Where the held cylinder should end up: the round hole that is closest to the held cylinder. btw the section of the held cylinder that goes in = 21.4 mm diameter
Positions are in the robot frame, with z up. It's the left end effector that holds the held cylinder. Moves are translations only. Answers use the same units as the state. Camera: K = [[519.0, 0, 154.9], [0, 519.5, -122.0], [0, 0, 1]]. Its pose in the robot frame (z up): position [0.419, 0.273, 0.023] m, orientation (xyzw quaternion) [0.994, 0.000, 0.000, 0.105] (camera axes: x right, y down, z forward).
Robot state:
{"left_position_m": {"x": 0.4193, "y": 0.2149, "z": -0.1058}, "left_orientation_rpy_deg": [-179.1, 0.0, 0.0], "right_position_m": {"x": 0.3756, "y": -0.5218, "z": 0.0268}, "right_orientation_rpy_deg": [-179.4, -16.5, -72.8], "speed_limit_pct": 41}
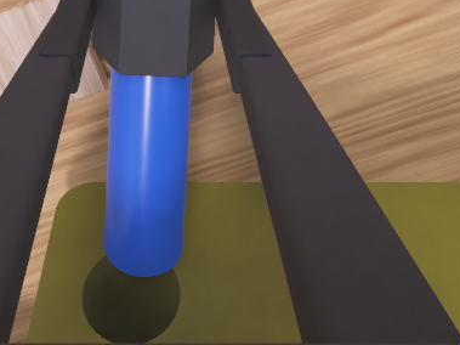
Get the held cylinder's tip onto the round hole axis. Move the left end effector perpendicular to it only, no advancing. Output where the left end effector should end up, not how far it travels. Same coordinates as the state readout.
{"x": 0.4163, "y": 0.2149, "z": -0.0980}
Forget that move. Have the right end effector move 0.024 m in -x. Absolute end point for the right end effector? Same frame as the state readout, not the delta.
{"x": 0.3516, "y": -0.5218, "z": 0.0268}
